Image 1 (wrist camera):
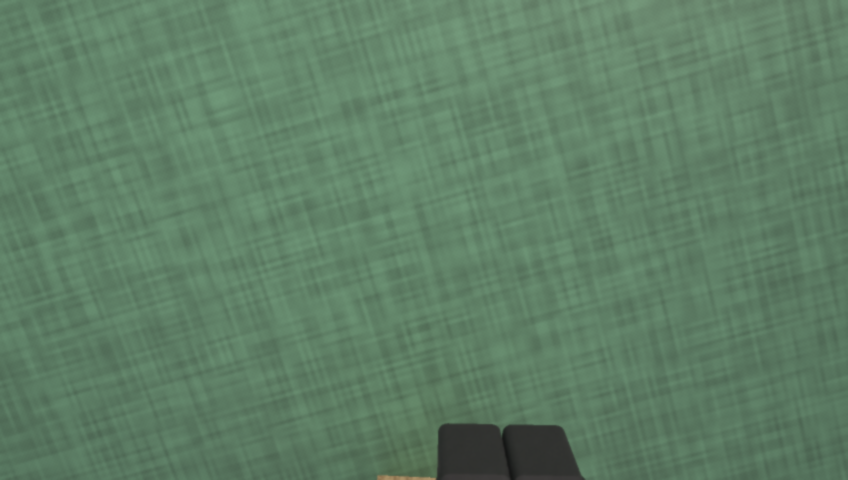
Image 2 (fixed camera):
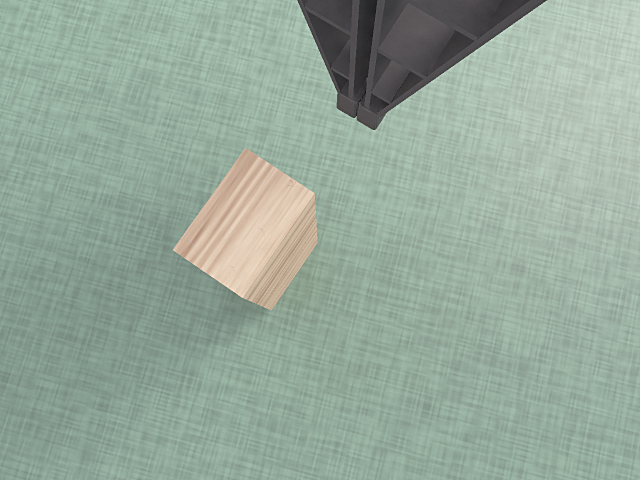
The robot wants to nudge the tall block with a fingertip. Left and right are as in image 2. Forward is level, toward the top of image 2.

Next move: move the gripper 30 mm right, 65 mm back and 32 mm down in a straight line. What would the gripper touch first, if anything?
Nothing
